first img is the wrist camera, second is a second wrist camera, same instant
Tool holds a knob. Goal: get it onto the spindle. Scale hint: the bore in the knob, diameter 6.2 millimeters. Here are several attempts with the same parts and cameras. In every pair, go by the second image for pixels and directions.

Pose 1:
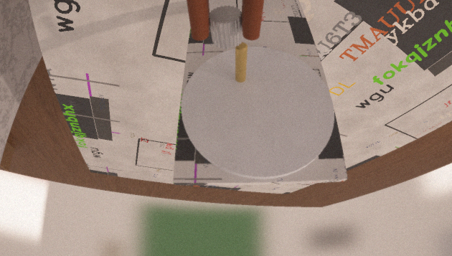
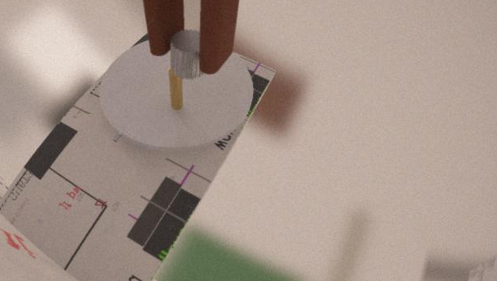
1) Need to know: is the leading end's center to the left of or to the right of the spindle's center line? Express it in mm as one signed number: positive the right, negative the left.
5.4
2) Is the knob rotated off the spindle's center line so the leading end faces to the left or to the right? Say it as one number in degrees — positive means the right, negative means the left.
-2
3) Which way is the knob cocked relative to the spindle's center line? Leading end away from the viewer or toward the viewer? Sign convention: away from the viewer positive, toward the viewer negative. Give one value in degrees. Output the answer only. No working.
3
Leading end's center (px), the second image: [188, 67]
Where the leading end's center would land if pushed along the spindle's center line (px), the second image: [188, 74]

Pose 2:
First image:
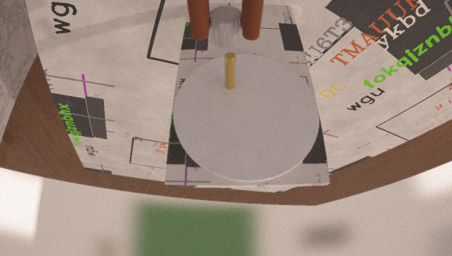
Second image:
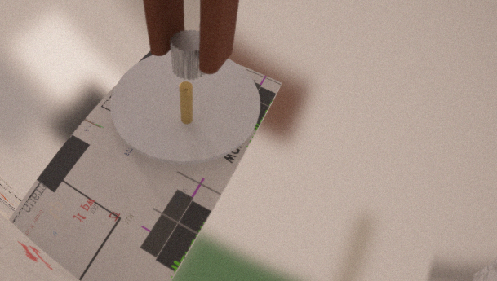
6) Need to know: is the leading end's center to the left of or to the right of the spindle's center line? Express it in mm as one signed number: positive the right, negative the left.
1.9
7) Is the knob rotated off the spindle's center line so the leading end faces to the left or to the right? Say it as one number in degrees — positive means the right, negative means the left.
0
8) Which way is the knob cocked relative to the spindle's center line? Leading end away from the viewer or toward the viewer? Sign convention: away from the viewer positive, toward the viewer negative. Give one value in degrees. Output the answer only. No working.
0
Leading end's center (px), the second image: [189, 68]
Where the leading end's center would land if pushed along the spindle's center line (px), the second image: [190, 87]

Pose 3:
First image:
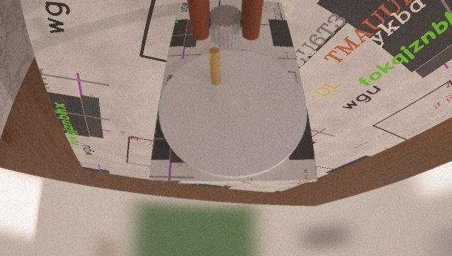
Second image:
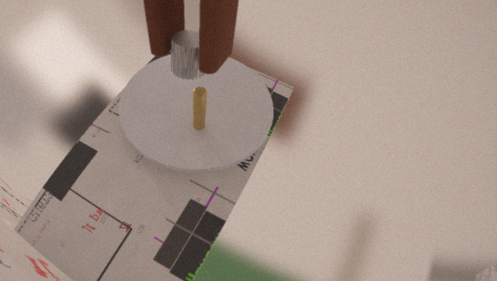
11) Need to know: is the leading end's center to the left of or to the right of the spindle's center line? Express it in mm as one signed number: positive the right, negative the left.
-4.7
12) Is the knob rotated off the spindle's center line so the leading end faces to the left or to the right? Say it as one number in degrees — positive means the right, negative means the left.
-3
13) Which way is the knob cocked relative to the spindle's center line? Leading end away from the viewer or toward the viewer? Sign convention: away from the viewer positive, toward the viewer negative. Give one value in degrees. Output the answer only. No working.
-7
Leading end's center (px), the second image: [188, 69]
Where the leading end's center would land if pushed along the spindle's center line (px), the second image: [189, 85]

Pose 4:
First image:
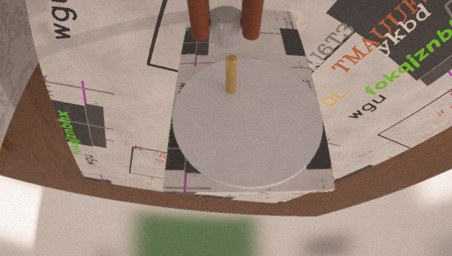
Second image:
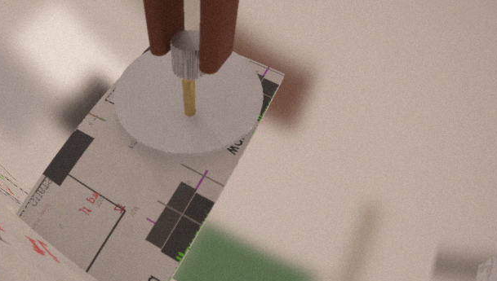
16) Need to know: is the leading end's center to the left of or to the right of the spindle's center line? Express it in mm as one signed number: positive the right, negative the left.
0.9
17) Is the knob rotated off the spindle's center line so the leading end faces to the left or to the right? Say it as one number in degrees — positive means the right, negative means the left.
-1
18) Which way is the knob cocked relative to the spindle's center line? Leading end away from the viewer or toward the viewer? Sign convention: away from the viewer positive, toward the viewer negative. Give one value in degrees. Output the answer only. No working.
-2
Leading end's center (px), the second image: [189, 68]
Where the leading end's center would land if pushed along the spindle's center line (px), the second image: [190, 84]

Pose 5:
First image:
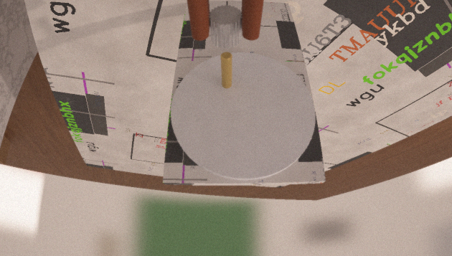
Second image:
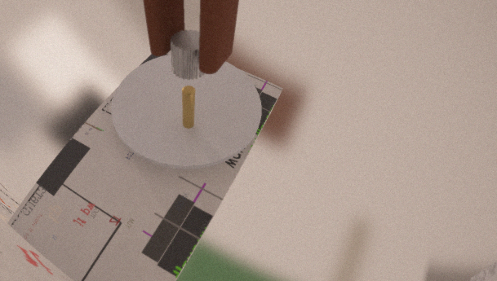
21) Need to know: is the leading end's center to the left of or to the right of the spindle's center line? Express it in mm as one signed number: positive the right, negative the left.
0.1
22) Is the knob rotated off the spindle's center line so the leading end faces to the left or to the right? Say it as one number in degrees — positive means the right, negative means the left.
-1
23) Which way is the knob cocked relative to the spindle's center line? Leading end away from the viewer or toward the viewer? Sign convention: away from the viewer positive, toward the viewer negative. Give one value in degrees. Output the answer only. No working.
-1
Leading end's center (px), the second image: [189, 68]
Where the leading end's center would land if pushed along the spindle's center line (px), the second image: [188, 89]

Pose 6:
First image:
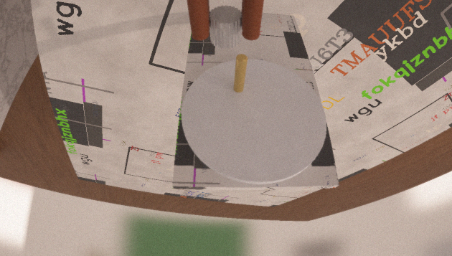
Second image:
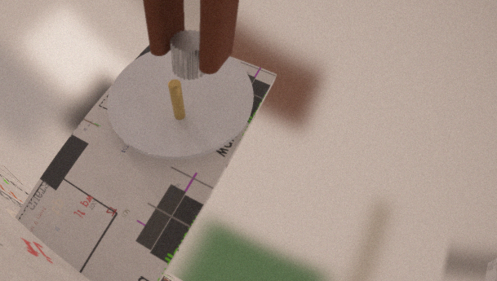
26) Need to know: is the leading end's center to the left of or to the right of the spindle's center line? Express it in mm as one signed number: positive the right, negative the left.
7.5
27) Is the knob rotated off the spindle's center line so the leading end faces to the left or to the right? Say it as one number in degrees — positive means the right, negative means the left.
-4
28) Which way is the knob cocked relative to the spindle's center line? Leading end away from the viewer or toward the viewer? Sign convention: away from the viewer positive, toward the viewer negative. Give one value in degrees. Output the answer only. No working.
-2
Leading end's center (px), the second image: [189, 68]
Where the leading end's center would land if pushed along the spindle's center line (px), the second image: [191, 87]
